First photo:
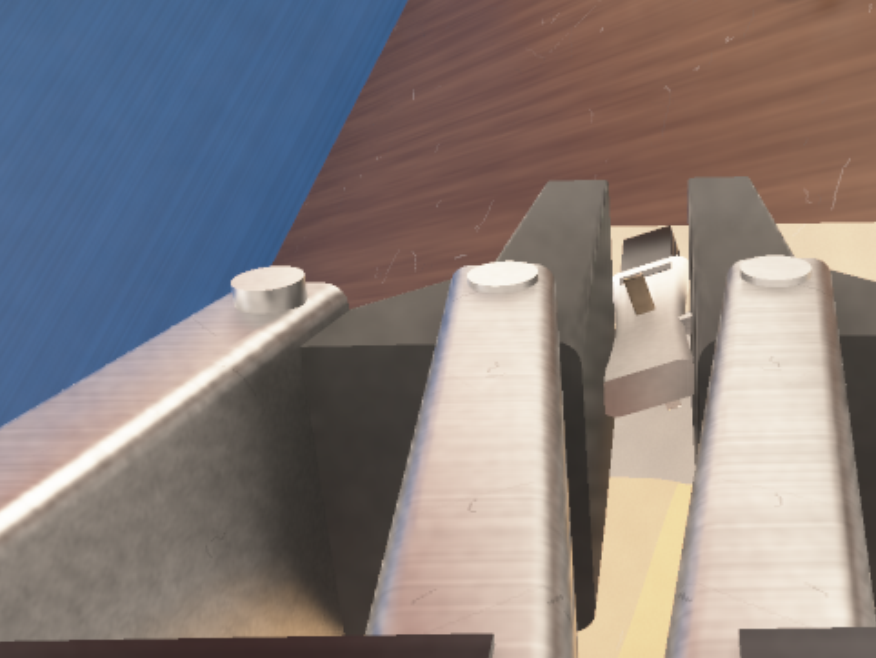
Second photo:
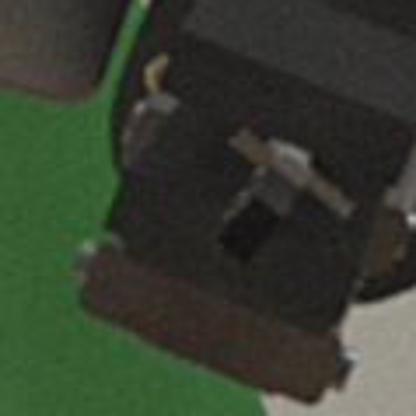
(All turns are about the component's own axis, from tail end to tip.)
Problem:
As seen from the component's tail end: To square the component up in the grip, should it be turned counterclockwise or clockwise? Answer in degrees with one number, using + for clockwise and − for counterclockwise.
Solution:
17
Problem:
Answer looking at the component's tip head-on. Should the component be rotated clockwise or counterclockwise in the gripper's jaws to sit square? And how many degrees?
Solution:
17° counterclockwise
